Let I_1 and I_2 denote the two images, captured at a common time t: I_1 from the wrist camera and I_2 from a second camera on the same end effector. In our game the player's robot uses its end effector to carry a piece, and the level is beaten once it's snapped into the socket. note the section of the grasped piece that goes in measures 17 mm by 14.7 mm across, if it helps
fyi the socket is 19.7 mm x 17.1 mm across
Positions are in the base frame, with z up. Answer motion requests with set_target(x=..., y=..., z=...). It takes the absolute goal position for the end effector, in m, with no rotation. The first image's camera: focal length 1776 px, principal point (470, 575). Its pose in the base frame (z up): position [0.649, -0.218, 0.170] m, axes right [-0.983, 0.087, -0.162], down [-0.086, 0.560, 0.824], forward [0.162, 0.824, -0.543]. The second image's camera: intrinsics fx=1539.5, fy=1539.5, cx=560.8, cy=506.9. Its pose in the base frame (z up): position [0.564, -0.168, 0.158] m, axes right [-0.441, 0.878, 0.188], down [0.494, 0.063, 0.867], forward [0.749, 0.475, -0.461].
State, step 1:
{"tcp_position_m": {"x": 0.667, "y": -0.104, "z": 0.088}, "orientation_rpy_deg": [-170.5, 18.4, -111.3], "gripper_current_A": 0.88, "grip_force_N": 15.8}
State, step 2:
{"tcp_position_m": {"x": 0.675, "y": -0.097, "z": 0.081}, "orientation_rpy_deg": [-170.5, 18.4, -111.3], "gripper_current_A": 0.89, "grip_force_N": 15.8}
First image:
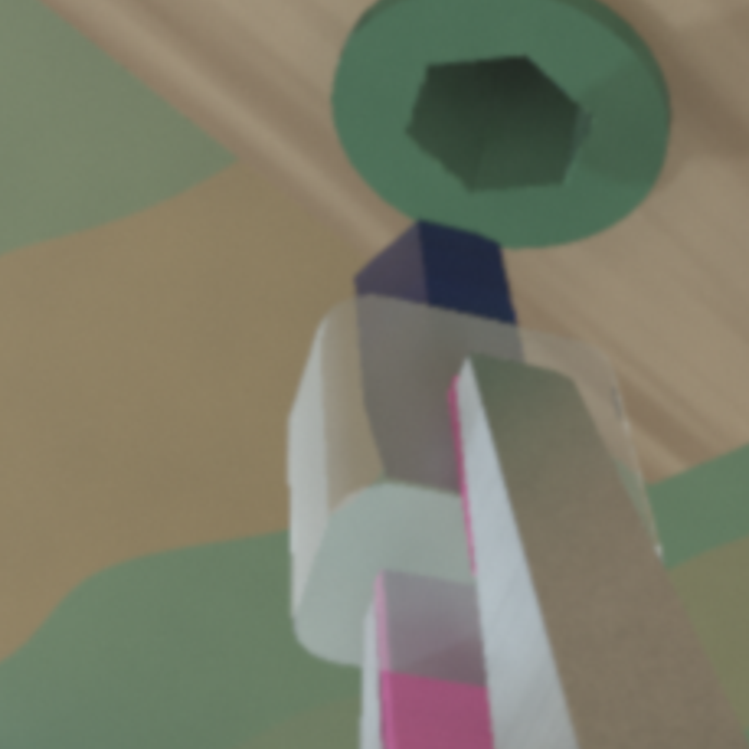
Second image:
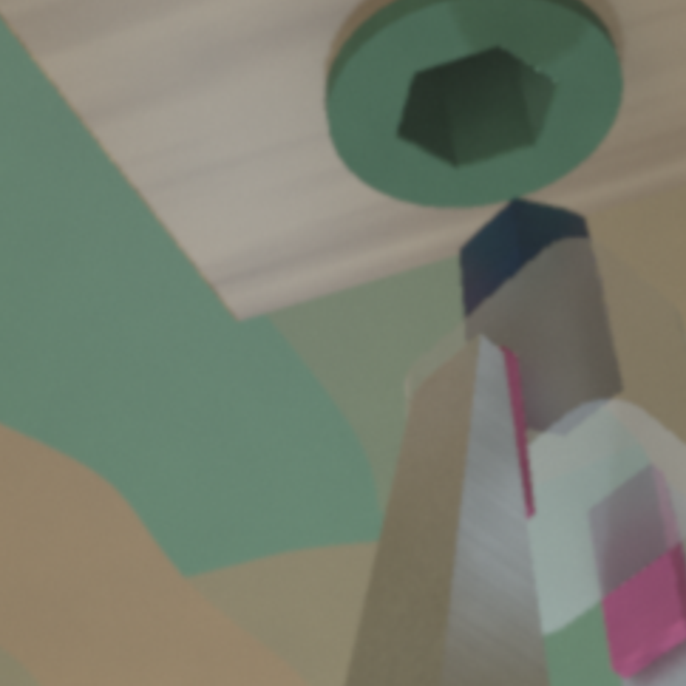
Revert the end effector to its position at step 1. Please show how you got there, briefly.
Now at {"x": 0.675, "y": -0.097, "z": 0.081}
Move by {"x": -0.008, "y": -0.007, "z": 0.007}
x: 0.675 - 0.008 = 0.667
y: -0.097 - 0.007 = -0.104
z: 0.081 + 0.007 = 0.088
So: set_target(x=0.667, y=-0.104, z=0.088)
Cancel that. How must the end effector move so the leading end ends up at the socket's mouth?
set_target(x=0.670, y=-0.103, z=0.067)
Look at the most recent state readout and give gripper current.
0.89 A
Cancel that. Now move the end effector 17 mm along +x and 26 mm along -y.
set_target(x=0.692, y=-0.123, z=0.081)
